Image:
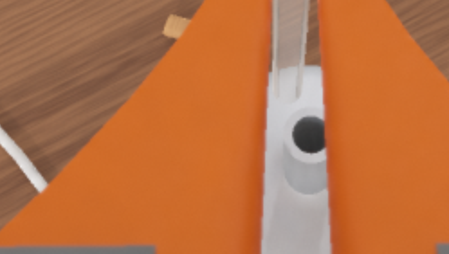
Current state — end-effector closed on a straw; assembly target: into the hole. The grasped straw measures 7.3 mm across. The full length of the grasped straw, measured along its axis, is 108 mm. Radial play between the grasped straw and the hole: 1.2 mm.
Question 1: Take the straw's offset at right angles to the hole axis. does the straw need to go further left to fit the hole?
no
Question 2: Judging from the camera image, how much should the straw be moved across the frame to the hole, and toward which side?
6 mm toward the right
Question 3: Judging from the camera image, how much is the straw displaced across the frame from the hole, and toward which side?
6 mm toward the left
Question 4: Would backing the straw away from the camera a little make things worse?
Yes
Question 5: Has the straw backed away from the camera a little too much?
Yes
